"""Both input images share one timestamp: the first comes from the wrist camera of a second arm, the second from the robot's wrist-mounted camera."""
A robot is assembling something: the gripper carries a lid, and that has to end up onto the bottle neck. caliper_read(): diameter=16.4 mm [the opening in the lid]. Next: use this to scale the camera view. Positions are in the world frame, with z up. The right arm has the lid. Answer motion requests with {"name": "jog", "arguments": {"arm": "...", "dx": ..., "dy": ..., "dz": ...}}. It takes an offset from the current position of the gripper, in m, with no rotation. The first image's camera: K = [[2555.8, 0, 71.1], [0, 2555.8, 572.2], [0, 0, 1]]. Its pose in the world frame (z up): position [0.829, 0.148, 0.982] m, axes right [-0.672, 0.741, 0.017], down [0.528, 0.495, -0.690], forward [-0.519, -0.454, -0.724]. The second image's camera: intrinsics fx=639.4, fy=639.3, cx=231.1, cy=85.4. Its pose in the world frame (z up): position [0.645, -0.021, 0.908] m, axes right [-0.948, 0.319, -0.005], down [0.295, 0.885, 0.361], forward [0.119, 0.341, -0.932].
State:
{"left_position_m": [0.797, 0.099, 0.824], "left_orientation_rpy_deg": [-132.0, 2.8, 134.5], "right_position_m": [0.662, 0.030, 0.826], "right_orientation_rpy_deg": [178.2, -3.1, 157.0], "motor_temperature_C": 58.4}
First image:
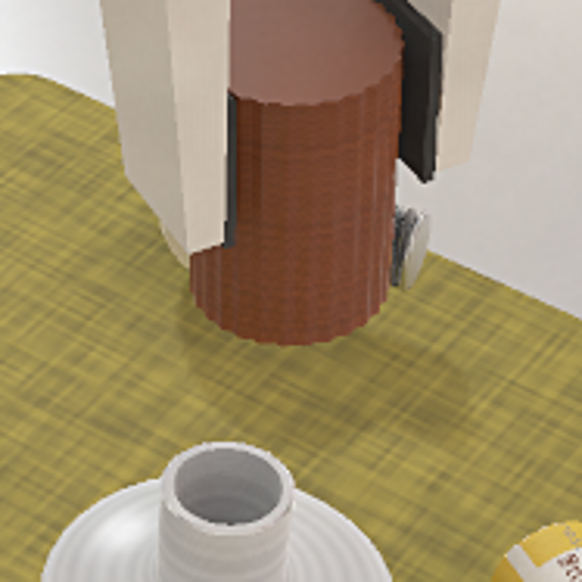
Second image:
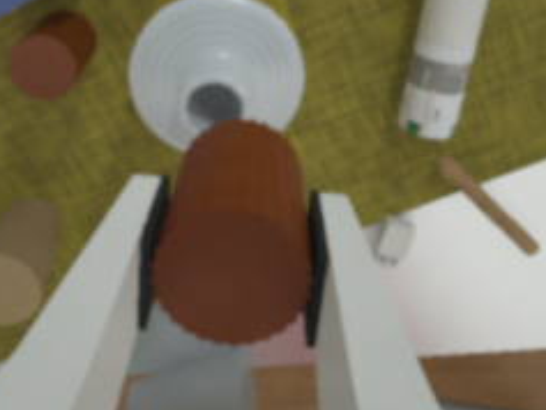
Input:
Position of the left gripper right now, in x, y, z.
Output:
[0.797, 0.099, 0.824]
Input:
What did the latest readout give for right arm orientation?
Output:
[178.2, -3.1, 157.0]
